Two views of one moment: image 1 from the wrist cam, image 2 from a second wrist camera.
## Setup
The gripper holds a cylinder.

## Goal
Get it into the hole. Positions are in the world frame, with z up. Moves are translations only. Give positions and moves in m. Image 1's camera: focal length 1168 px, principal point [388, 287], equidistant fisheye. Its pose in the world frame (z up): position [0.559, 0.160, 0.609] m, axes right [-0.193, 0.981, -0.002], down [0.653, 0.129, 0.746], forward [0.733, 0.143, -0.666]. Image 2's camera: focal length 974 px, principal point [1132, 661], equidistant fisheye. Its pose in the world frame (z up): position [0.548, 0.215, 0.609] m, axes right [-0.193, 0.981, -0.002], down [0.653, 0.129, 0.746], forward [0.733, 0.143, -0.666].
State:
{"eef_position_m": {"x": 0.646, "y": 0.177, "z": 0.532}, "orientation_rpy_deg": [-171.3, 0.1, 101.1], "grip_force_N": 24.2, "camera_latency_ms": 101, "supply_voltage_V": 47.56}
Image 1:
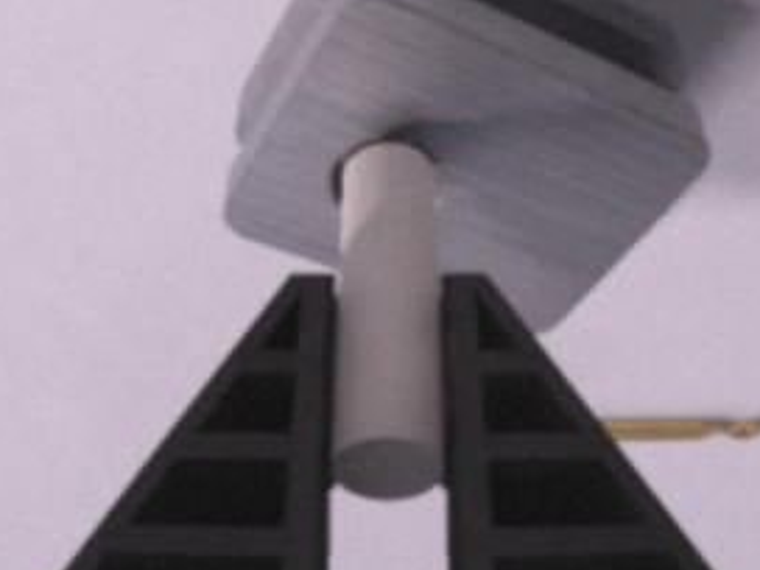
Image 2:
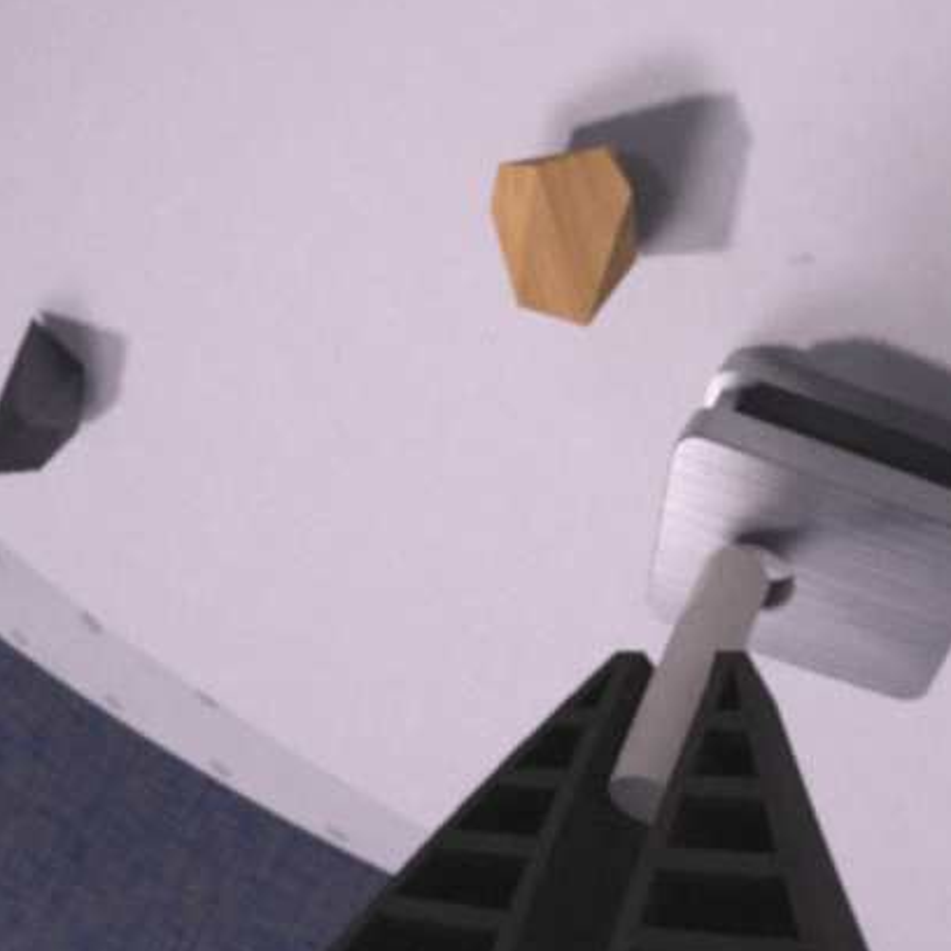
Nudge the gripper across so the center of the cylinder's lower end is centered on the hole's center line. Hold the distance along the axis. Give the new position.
{"x": 0.651, "y": 0.178, "z": 0.532}
